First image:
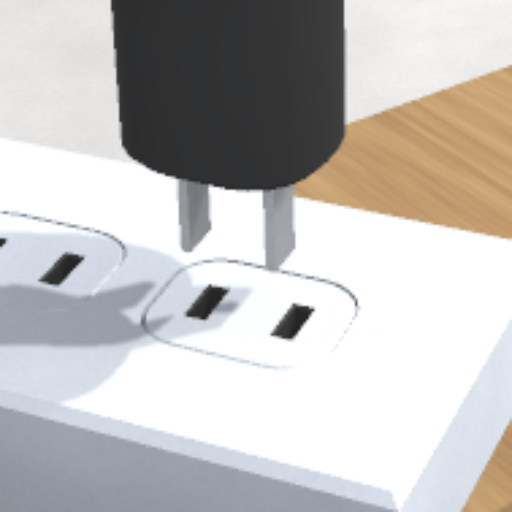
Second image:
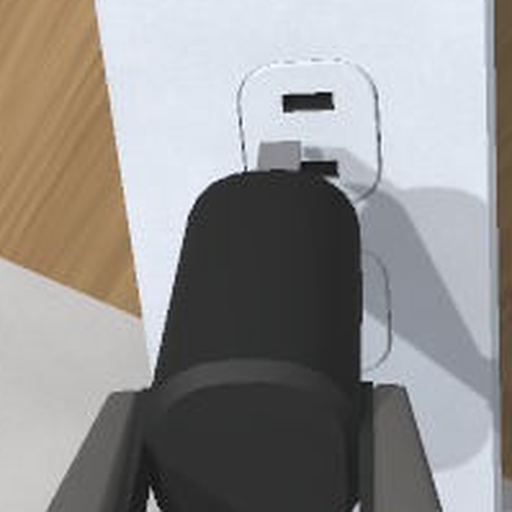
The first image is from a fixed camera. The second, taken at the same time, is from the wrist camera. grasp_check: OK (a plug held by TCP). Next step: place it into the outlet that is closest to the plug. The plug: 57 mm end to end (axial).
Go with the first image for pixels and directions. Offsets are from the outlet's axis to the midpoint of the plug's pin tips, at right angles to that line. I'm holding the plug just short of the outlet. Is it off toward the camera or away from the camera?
It's off away from the camera.
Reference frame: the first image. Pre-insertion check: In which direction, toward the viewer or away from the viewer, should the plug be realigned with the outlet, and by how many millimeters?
Toward the viewer, 5.3 mm
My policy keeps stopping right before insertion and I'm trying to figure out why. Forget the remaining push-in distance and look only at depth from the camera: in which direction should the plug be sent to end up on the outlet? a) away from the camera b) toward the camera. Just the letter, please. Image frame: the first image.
b
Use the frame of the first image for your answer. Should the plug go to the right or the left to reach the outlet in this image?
The right
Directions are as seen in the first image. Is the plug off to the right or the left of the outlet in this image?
The left
